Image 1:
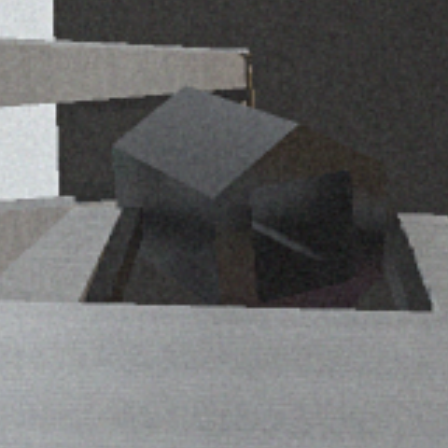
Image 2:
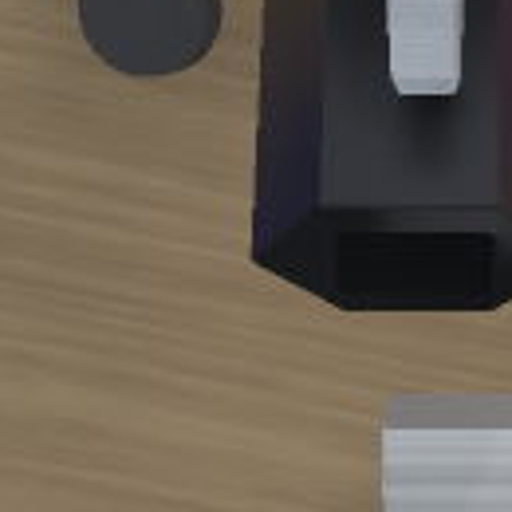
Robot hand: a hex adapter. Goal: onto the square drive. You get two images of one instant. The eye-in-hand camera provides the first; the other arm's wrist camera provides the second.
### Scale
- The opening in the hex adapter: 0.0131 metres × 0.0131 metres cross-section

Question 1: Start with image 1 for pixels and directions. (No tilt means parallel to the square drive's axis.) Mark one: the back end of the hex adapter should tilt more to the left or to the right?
left
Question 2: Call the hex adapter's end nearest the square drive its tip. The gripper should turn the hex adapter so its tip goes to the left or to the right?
So the tip goes to the right.
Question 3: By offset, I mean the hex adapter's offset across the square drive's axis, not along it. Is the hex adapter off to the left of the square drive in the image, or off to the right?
It's off to the left.
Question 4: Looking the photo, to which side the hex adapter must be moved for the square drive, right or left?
Right
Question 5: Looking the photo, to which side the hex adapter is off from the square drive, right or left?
Left
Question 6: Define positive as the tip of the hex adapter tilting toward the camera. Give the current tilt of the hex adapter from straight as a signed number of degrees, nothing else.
-9
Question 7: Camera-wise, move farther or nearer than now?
Farther
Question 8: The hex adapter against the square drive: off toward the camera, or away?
toward the camera
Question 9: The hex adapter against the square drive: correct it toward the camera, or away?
away
